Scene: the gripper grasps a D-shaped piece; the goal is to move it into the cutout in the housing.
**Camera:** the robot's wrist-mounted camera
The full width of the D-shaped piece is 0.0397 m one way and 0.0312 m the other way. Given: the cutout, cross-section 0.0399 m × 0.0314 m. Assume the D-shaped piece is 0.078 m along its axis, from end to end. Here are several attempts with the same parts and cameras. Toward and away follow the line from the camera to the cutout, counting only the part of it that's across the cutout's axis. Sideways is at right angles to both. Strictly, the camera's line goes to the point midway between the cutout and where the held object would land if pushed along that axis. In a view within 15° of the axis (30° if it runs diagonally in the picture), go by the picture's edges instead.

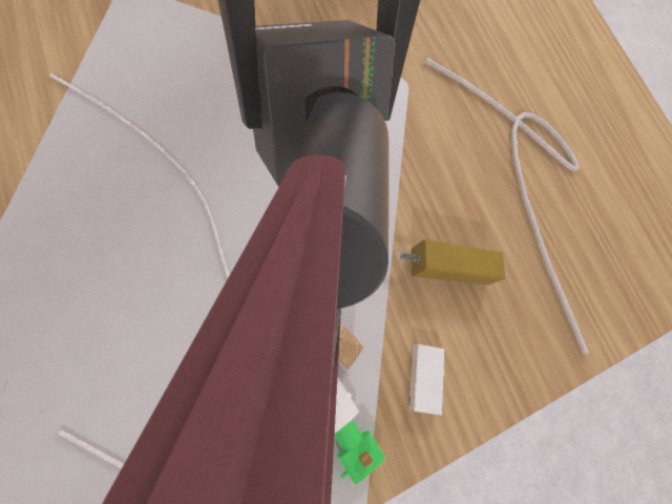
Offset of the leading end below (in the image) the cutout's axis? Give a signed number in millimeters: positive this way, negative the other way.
-1

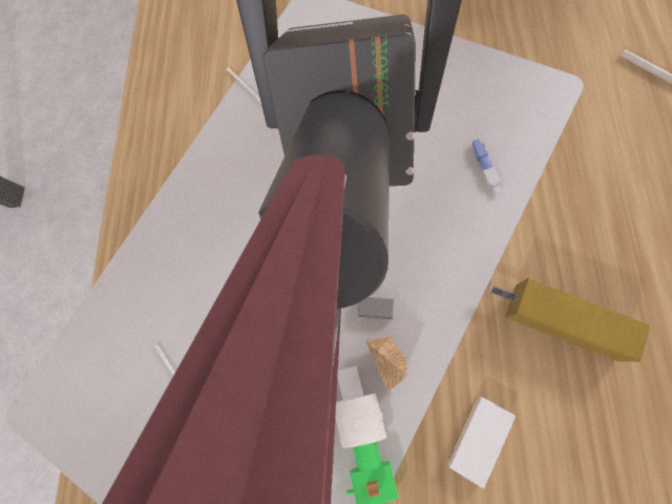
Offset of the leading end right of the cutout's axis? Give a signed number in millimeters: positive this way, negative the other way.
0

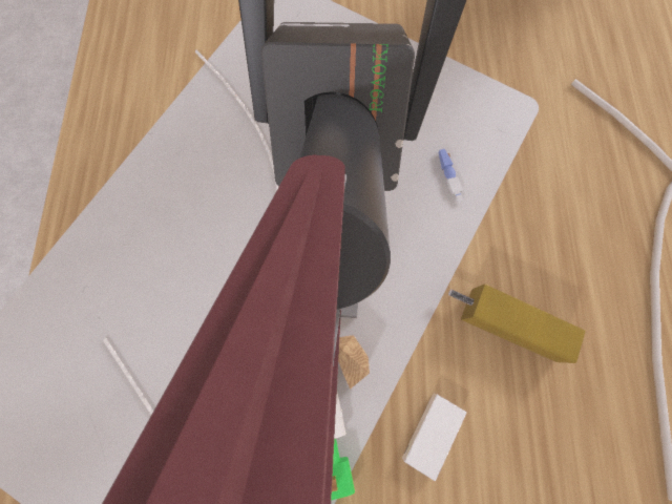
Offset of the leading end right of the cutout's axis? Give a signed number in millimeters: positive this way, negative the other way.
0

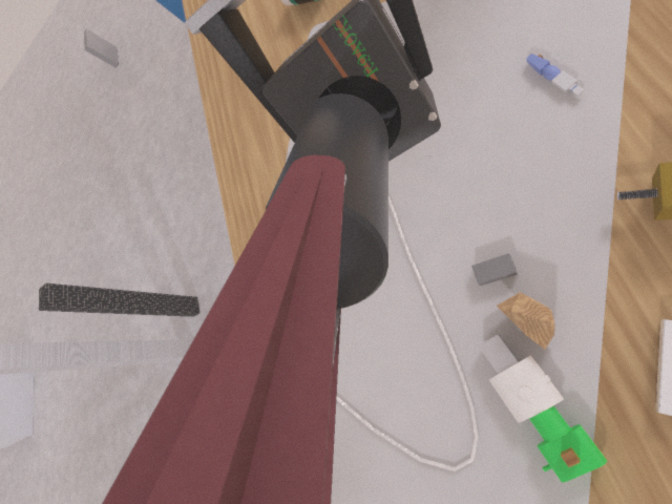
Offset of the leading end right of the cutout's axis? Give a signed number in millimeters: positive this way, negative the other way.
-5

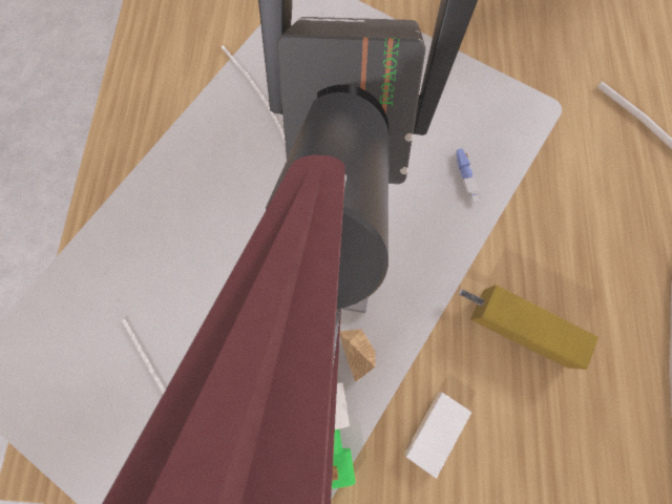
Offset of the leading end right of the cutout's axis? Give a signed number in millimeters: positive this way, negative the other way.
0

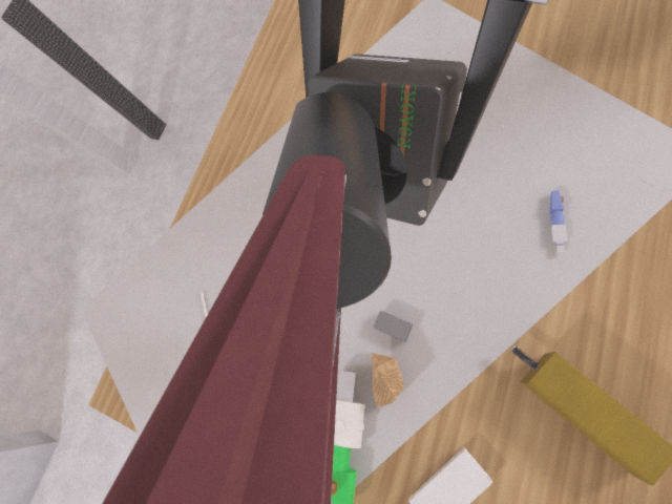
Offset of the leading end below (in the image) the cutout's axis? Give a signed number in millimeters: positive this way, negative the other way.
-19

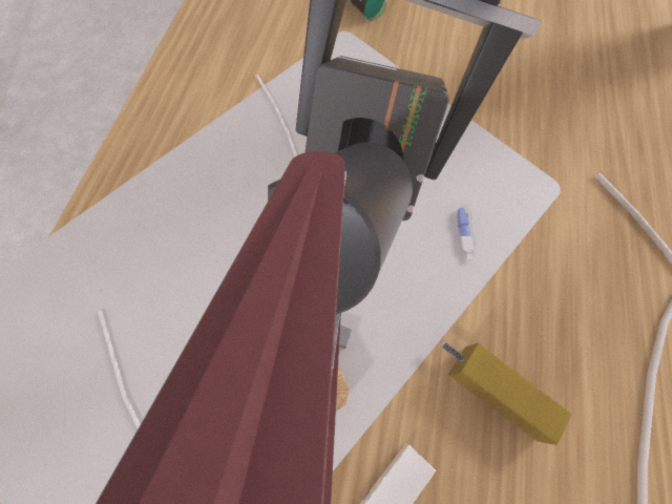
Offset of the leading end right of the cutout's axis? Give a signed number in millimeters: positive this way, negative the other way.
7

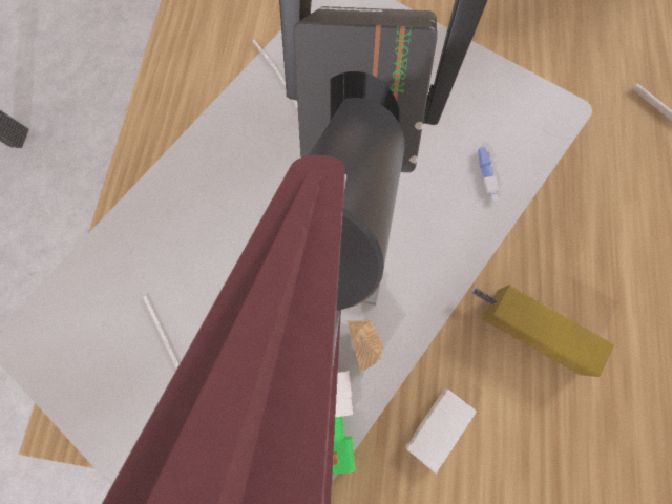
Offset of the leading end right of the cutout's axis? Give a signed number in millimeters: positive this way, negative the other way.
5
